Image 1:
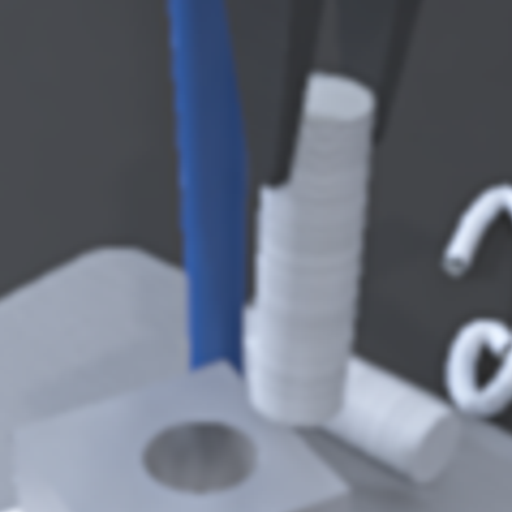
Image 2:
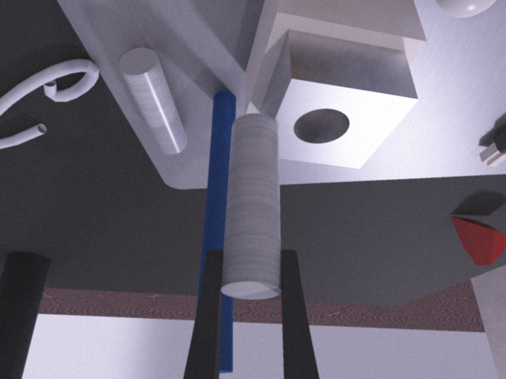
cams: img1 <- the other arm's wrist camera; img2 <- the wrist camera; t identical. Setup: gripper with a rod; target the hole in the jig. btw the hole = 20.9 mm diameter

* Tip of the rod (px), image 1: (298, 396)
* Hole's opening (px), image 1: (200, 456)
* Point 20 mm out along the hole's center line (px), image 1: (199, 364)
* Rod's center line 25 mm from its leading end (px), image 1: (307, 283)
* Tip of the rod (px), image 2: (255, 129)
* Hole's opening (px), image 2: (321, 127)
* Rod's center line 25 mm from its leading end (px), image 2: (253, 185)
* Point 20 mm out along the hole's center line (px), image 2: (326, 172)
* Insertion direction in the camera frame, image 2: [0.00, -0.87, 0.49]
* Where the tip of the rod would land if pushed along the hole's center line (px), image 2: (255, 128)
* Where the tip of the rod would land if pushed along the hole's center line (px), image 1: (298, 399)

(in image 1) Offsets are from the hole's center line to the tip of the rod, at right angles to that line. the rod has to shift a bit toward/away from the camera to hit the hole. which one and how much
toward, 17.3 mm

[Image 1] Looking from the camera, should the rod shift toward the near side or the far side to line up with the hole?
Near side

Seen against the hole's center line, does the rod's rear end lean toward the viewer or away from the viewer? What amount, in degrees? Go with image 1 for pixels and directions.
1 deg toward

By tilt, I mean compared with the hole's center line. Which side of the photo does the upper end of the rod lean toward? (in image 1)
The right.

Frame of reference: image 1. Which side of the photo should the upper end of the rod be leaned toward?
The left.
